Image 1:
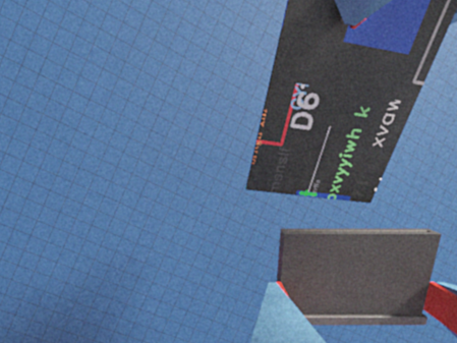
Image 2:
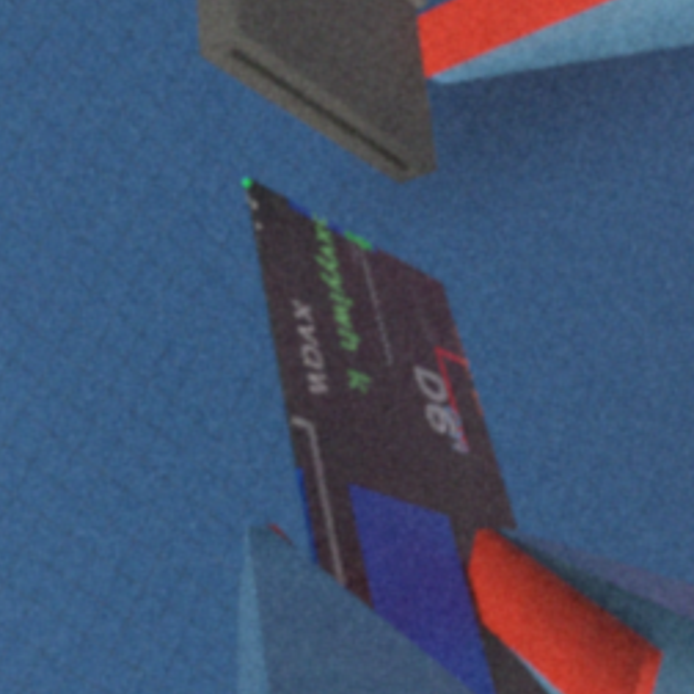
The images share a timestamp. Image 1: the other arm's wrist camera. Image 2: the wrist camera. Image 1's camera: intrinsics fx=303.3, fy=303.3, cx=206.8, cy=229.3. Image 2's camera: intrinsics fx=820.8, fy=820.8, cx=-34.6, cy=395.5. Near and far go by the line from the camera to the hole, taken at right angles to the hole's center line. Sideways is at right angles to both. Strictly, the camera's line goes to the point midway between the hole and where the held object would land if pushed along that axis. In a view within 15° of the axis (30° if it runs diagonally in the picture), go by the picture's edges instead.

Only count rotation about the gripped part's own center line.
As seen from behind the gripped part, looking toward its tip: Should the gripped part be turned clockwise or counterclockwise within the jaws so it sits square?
Counterclockwise
